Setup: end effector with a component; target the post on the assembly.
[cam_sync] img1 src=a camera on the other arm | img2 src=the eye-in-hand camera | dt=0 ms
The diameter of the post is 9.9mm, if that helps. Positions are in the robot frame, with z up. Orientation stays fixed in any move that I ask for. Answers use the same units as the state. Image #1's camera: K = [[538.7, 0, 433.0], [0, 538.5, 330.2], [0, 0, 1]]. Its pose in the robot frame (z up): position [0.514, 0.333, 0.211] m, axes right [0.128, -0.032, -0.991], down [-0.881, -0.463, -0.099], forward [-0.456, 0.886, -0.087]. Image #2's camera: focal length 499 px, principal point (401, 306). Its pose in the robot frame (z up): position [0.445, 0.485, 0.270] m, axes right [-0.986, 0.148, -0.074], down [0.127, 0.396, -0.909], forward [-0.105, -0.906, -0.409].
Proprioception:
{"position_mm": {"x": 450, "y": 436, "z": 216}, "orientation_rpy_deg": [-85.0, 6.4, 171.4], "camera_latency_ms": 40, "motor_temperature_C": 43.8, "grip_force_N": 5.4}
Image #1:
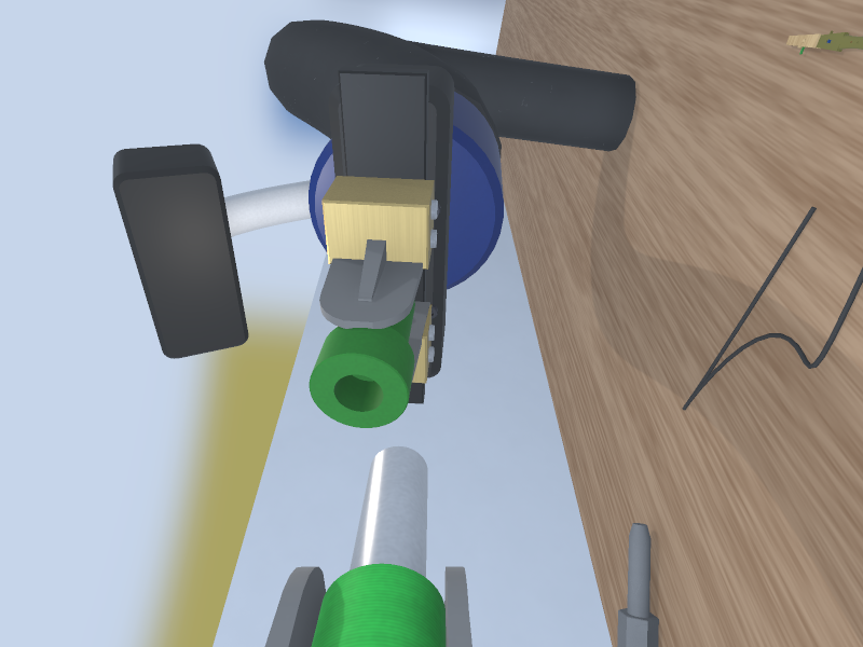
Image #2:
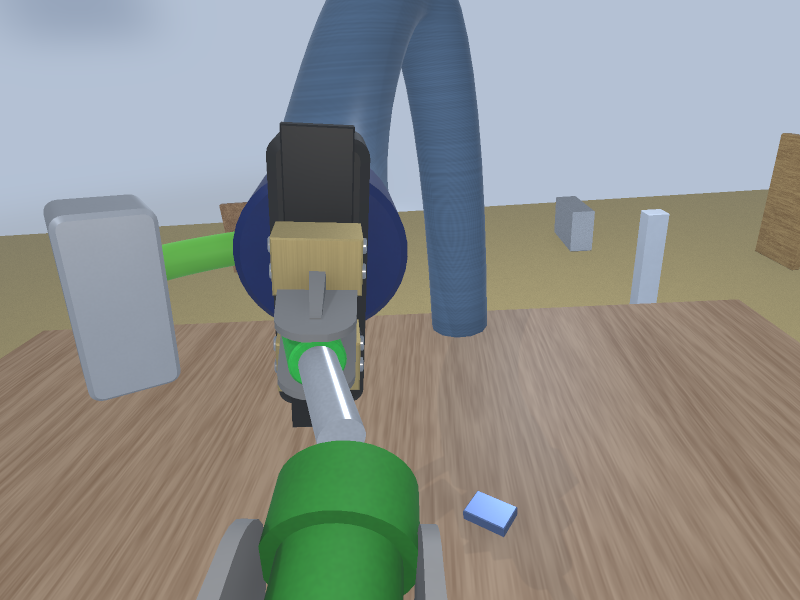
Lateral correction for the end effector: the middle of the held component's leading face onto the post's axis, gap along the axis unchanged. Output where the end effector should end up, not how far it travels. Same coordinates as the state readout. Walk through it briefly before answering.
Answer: Now at {"x": 450, "y": 436, "z": 216}
Move by {"x": -3, "y": -1, "z": -10}
x: 450 - 3 = 447
y: 436 - 1 = 435
z: 216 - 10 = 206
Answer: {"x": 447, "y": 435, "z": 206}
